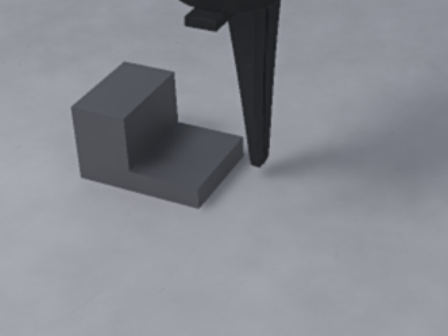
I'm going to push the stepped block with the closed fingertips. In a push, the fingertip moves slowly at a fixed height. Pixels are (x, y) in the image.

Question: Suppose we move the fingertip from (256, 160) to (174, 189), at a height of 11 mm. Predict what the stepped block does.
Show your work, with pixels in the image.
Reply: In the image, it goes mostly left.
The center of mass is at (143, 134). Projected to the push's height, it's at (144, 147).
The push's line passes below the center of mass.
Pushing left, below the center of mass, turns it clockwise.
Answer: It slides, and turns clockwise by about 25° (seen from above).
